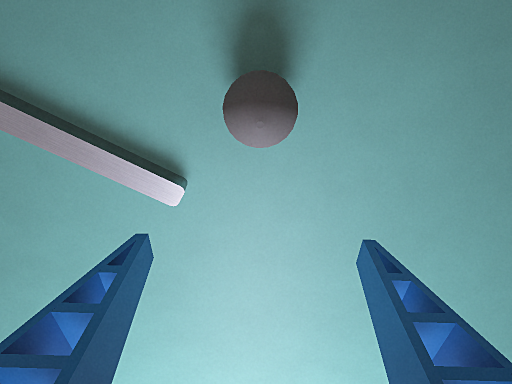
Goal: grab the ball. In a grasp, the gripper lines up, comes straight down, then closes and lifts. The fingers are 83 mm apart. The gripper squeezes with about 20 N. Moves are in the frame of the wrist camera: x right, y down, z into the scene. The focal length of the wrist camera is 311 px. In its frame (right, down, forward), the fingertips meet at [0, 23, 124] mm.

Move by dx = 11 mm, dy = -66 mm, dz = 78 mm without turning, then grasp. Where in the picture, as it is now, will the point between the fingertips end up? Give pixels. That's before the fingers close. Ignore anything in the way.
[273, 125]

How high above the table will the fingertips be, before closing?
25 mm

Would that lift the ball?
Yes.
